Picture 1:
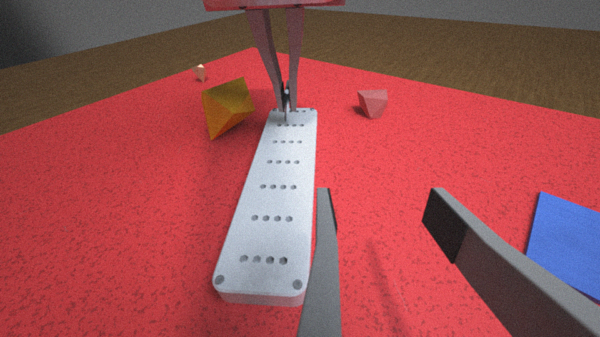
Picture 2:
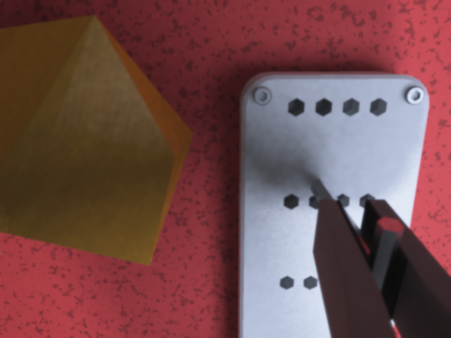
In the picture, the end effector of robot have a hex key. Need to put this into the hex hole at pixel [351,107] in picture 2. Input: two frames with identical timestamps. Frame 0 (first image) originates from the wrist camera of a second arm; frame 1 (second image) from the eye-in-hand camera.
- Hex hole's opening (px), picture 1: (296, 111)
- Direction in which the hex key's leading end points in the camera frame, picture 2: [-0.13, -0.47, 0.87]
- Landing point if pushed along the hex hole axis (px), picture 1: (286, 122)

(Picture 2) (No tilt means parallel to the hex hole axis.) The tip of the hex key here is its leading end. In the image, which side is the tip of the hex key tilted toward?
Left

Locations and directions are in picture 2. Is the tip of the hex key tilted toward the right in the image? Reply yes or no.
no

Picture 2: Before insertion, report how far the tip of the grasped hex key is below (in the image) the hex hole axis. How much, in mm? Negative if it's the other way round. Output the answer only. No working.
22.4

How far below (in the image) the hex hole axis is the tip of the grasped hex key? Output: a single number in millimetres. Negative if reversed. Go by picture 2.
22.4
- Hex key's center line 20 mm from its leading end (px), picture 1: (287, 104)
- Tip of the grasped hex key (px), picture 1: (286, 120)
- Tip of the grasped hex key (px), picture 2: (317, 185)
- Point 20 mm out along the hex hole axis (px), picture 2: (378, 120)
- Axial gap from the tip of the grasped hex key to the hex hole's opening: 2.0 mm
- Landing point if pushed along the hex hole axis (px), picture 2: (316, 182)

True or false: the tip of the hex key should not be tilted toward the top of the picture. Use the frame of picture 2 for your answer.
True

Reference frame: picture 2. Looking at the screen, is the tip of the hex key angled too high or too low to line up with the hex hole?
Too high
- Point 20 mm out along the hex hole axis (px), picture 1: (295, 94)

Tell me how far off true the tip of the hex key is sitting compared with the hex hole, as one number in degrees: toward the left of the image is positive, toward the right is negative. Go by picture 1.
6°
